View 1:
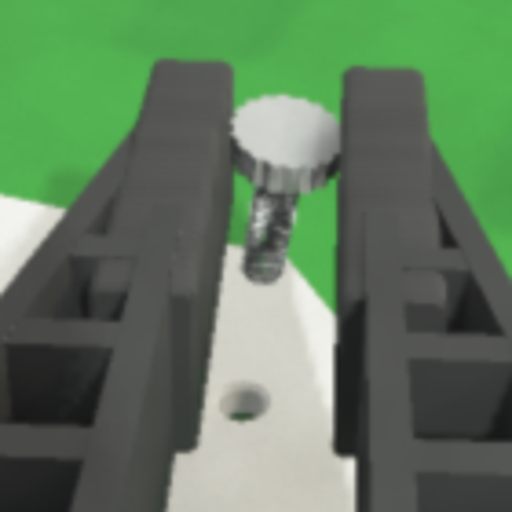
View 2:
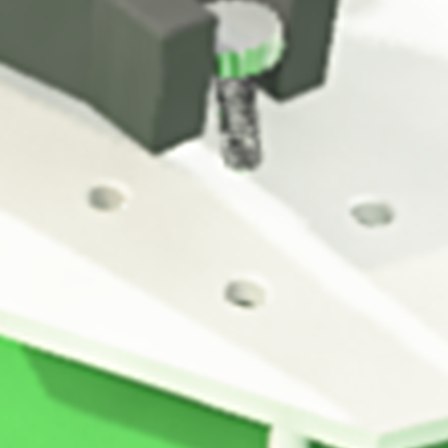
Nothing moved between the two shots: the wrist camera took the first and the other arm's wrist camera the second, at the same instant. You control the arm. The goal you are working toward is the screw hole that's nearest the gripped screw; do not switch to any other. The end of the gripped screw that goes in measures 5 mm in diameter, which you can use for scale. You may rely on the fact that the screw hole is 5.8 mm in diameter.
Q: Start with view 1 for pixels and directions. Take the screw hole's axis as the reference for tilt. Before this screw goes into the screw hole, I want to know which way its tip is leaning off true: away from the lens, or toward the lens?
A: Away from the lens

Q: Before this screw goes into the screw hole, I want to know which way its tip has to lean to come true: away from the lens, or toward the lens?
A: Toward the lens

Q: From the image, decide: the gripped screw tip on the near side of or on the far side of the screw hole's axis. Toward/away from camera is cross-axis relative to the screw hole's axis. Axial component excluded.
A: Near side

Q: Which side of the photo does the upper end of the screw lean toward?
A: The right.

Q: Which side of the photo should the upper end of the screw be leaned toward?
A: The left.

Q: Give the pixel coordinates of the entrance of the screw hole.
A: (242,401)

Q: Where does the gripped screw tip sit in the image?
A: (261,270)

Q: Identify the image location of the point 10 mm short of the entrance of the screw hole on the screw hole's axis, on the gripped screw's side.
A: (242,336)

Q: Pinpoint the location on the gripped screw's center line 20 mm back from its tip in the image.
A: (287,134)

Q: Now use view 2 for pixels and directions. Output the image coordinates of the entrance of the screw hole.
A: (246,289)

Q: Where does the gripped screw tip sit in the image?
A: (243,163)

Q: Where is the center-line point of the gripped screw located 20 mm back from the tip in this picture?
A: (229,29)

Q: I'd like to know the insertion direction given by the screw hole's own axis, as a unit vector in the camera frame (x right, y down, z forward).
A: [-0.10, 0.62, 0.78]

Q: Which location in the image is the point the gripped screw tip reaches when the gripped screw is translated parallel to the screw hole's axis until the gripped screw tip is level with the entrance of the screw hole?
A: (225,289)

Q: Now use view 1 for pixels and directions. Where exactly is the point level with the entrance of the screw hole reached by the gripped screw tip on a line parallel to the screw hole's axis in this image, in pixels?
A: (259,410)

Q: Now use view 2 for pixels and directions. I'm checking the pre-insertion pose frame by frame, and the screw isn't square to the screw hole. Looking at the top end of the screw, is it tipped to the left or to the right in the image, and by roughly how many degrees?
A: To the left, about 11°

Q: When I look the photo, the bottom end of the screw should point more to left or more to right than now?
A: left
